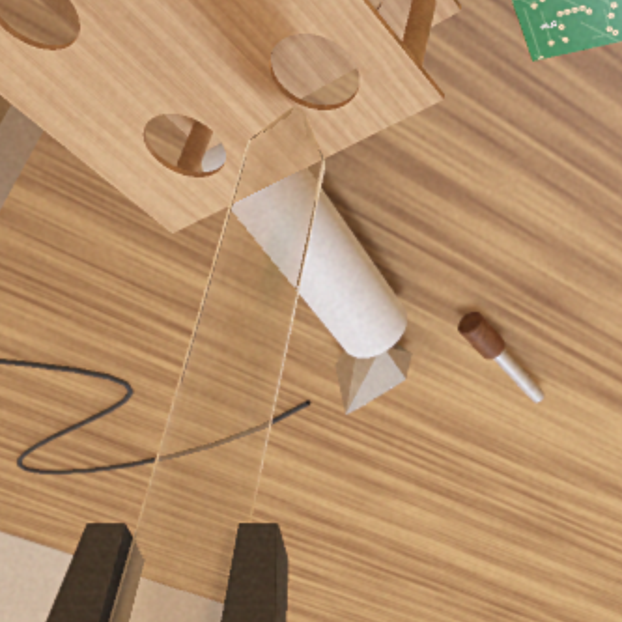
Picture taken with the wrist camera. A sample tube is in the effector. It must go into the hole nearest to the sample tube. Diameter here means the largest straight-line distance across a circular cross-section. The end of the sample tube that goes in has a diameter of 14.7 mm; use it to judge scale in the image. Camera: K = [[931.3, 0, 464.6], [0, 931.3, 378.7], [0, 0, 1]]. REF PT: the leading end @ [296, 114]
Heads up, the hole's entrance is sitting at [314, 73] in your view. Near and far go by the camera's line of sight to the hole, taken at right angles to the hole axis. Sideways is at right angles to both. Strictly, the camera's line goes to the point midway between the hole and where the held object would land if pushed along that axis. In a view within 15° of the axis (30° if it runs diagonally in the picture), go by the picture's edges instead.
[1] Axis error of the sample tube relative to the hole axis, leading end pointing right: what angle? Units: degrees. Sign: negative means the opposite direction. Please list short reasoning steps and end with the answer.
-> Leading end at [296, 114]
50 mm back along its center line: [247, 311]
If it were straight, that would be at [230, 316]
The difference has a component of 14.4 px right
At about 6.33 px/mm, that's 14.4 / 6.33 = 2.3 mm
Its rear end leans asin(2.3 / 50) = 3° that way, so its leading end points left
So: -3
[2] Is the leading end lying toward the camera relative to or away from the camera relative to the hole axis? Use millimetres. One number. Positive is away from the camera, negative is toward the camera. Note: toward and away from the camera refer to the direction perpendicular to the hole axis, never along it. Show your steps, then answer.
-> Leading end at [296, 114], hole at [314, 73]
Gap along the axis ≈ 3.4 mm
Pushed straight in, it lands at [300, 103]
Its miss has a component of 32.9 px away from the camera
Scale that way ≈ 4.01 px/mm
Offset = 32.9 / 4.01 = 8.2 mm
So: 8.2
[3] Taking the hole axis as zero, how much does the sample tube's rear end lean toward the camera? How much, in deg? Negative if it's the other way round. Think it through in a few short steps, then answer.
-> Leading end at [296, 114]
50 mm back along its center line: [247, 311]
If it were straight, that would be at [230, 316]
The difference has a component of 9.4 px toward the camera
At about 3.51 px/mm, that's 9.4 / 3.51 = 2.7 mm
Its rear end leans asin(2.7 / 50) = 3° that way, so its leading end points away from the camera
So: 3
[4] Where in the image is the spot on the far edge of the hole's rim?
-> [303, 106]
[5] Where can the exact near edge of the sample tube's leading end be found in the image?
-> [298, 107]
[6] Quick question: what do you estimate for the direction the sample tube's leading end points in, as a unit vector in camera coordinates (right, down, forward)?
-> [0.05, -0.81, 0.59]
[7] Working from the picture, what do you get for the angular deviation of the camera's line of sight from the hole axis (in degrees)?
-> 40
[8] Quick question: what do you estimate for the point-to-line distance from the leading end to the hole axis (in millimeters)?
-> 8.3
